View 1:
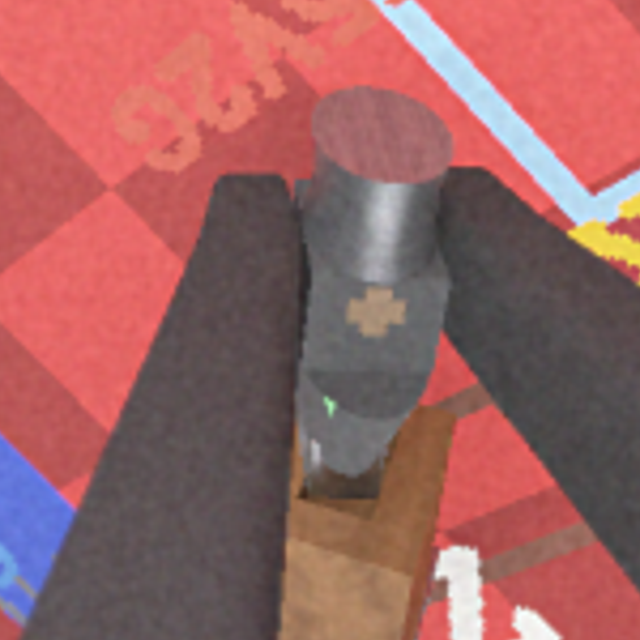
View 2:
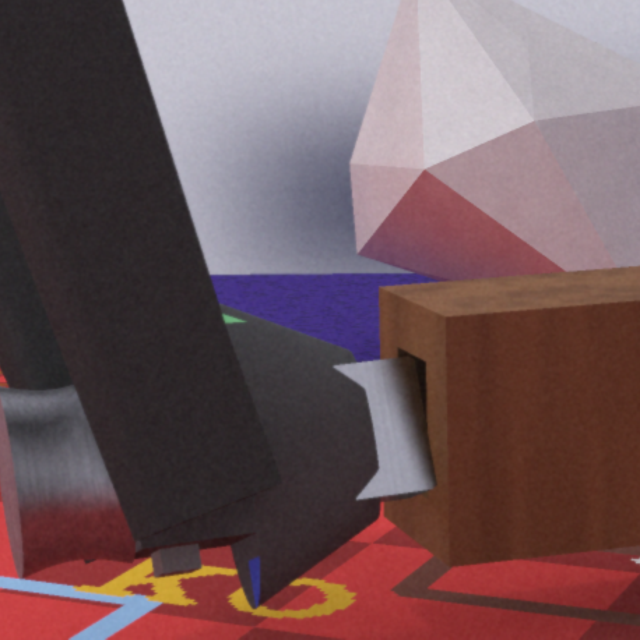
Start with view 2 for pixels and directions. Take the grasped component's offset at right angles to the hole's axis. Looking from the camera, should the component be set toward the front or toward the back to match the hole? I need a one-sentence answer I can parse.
It should be set toward the back.
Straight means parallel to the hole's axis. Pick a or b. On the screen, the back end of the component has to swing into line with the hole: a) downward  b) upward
b
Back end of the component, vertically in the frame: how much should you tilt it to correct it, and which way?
2°, up
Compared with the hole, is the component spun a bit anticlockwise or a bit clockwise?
anticlockwise
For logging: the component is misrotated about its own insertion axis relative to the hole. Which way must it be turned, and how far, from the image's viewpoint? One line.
clockwise 22 degrees
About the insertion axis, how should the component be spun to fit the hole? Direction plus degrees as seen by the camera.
CW 22°
